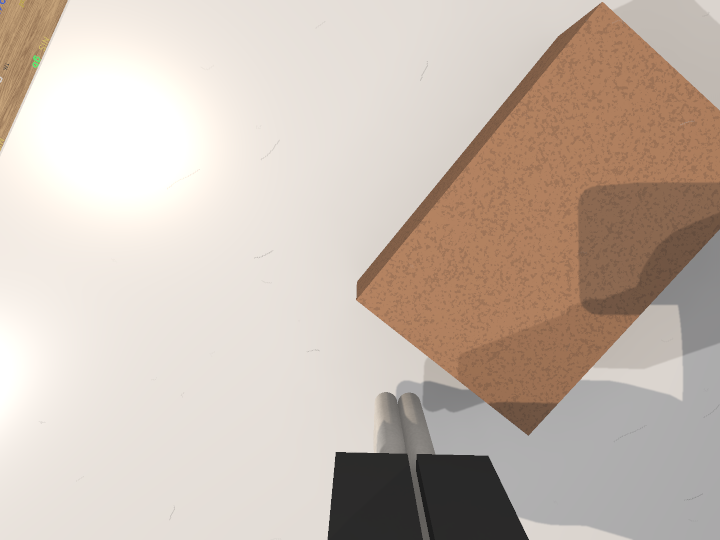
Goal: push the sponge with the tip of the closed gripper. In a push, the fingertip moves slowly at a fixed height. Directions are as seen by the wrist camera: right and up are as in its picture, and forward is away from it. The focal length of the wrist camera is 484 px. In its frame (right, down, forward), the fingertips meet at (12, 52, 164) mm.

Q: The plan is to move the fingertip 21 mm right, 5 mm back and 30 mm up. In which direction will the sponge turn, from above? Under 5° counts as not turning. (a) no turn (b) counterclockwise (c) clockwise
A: a

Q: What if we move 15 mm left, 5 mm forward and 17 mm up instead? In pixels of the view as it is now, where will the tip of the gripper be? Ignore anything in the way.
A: (351, 370)

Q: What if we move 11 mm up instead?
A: (396, 389)
